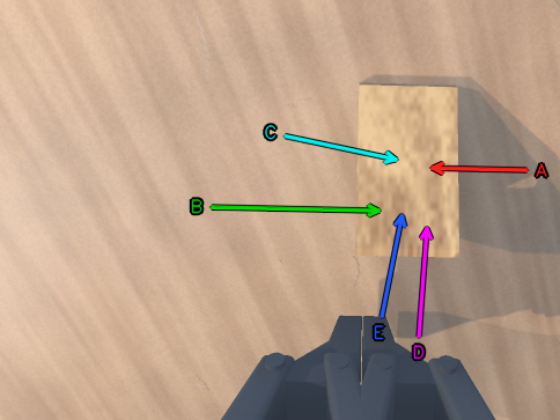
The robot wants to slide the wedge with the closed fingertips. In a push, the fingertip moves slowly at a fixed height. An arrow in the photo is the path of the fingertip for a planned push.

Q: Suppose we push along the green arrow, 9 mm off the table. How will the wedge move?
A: It slides, and turns counterclockwise by about 25° (seen from above).
